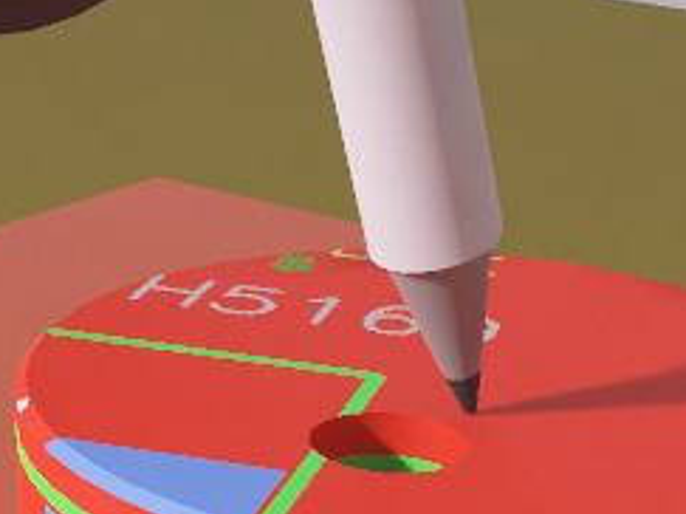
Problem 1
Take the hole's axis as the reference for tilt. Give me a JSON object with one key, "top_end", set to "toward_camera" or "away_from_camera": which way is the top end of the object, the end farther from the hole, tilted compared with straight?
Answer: {"top_end": "toward_camera"}
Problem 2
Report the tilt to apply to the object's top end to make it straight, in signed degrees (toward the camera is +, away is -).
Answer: -11°
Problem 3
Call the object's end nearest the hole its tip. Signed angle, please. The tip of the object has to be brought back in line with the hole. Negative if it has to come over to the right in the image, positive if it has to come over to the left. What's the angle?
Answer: 14°
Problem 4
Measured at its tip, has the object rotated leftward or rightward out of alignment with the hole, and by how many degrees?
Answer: Rightward, 14°
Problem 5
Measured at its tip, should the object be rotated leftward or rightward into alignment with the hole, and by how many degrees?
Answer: Leftward, 14°
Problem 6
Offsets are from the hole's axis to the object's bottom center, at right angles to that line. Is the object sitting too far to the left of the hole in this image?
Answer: No
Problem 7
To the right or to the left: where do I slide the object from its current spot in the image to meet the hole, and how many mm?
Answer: To the left, 7.5 mm
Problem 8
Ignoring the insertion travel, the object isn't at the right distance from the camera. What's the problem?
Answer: It's too far from the camera.
